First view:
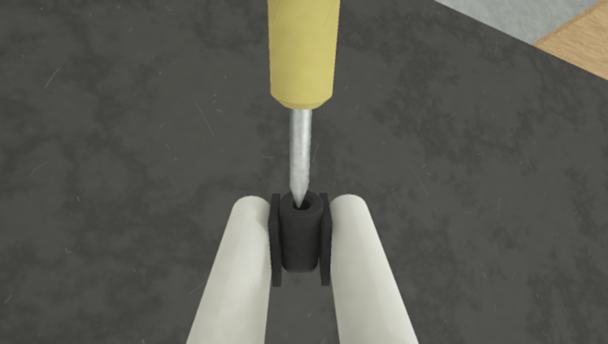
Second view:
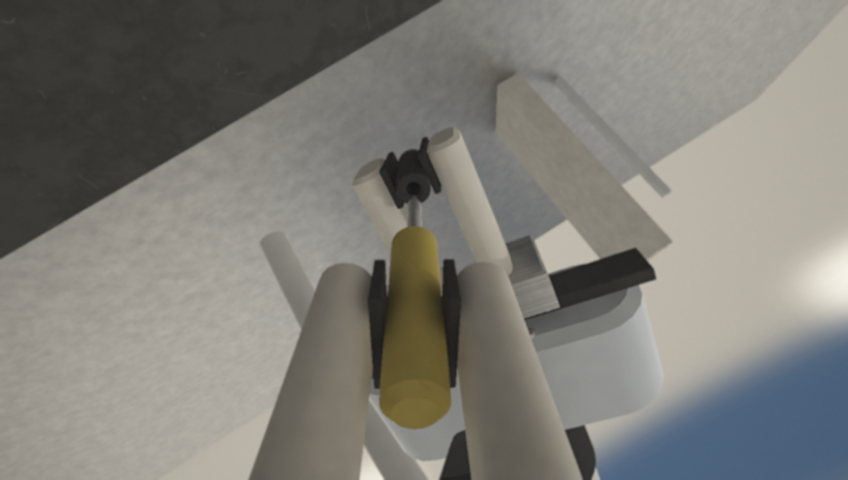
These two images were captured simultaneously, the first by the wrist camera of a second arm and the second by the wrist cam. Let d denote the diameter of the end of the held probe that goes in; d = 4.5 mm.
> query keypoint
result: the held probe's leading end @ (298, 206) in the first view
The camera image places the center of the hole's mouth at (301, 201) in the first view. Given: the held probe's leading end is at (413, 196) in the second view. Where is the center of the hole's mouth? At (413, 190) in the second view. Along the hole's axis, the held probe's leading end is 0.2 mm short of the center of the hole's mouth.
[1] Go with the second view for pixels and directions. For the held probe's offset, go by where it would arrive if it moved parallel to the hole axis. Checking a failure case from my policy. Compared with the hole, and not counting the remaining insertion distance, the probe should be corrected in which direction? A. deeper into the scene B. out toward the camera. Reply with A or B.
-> B

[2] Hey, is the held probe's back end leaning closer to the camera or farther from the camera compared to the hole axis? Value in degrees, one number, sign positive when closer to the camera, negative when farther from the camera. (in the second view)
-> 0

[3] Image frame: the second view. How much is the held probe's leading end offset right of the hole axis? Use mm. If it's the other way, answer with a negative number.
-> 0.2

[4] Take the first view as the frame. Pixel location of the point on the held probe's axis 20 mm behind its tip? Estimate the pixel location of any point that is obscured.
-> (300, 136)

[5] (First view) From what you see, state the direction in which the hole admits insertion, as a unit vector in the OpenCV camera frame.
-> [-0.03, 0.83, 0.56]

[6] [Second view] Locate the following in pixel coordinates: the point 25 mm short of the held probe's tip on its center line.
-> (414, 236)

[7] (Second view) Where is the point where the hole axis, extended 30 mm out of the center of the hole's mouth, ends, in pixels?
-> (413, 238)

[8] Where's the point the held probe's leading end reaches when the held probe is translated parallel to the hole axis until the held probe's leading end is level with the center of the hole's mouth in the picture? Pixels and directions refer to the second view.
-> (413, 196)

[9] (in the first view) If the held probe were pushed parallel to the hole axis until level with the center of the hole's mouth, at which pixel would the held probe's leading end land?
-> (298, 207)

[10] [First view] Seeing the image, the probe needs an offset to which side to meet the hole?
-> The right
